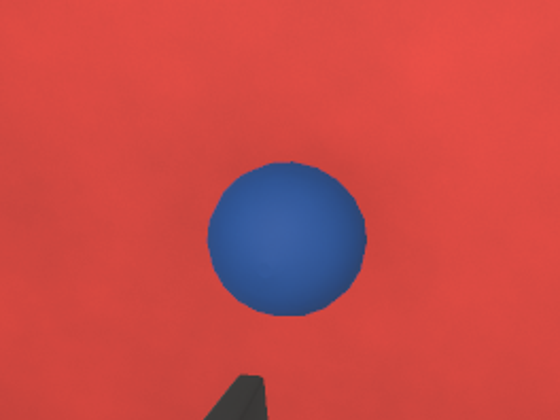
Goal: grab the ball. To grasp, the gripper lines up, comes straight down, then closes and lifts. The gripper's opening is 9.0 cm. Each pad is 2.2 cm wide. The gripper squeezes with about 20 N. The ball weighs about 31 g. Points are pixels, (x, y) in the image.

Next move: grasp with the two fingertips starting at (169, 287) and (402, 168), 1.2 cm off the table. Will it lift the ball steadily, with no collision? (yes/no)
yes
